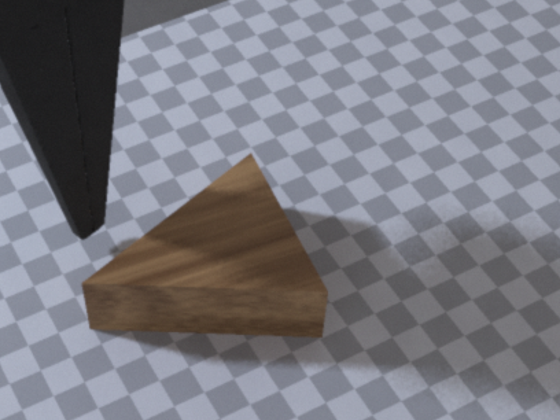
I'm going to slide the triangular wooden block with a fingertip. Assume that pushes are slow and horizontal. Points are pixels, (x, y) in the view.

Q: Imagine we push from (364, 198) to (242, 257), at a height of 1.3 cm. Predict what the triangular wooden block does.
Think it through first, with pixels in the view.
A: In the view, it goes mostly left.
The center of mass is at (221, 263).
The push's line passes through the center of mass.
Pushing left, through the center of mass, slides it with almost no turn.
Answer: It slides along with almost no turn.
